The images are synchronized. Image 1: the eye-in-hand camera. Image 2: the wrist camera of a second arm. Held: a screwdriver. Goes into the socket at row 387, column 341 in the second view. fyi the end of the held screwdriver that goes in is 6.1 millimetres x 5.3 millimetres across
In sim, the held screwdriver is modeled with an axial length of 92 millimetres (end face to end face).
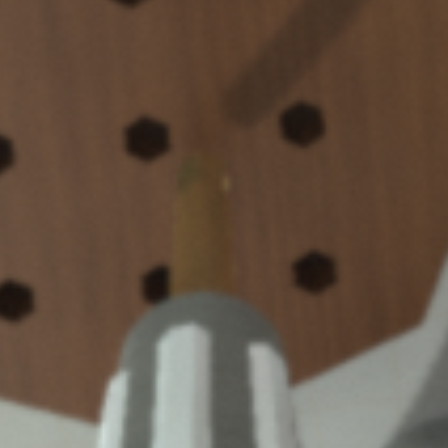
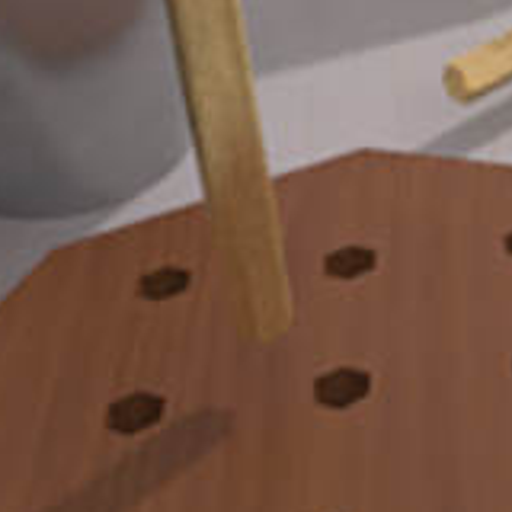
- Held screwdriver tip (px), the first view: (202, 173)
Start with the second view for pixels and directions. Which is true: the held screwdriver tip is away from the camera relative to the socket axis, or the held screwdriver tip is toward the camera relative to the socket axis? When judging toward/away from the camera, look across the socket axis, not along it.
Away
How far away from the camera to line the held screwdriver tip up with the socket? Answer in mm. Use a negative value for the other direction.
-4
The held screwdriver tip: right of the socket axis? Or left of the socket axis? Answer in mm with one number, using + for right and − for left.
-6
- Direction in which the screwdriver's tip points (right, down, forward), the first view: [-0.02, -0.22, 0.98]
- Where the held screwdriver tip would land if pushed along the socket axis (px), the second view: (273, 376)
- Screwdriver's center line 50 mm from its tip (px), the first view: (203, 394)
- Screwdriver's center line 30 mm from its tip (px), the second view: (211, 51)
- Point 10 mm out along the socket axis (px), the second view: (326, 303)
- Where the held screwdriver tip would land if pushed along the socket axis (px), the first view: (202, 155)
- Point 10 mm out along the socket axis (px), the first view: (143, 168)
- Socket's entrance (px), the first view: (146, 139)
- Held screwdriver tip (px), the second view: (263, 326)
